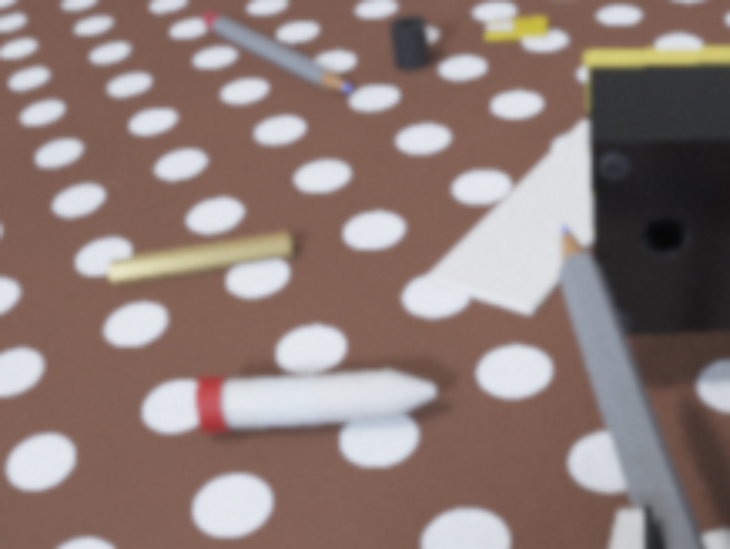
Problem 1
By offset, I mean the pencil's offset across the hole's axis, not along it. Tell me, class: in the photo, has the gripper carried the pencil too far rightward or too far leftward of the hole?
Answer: It has carried it too far leftward.
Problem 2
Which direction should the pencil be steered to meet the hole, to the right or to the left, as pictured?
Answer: It should be steered to the right.
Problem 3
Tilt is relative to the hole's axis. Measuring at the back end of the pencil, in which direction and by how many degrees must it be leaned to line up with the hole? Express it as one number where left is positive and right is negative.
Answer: +11°
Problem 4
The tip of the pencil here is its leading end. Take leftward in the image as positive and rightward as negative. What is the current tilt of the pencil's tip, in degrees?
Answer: 11°
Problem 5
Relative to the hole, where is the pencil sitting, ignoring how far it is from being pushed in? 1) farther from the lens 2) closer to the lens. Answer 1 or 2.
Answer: 2
